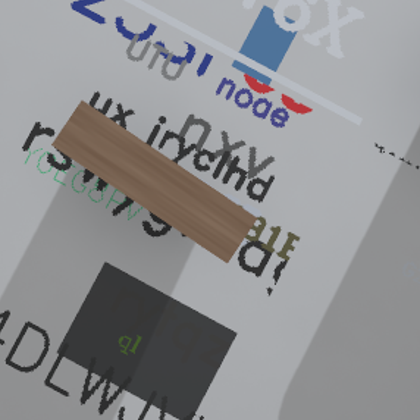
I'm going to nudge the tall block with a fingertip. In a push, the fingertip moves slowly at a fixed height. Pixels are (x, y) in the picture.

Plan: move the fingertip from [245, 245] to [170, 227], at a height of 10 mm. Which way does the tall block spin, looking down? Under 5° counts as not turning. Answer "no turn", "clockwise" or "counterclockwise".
clockwise
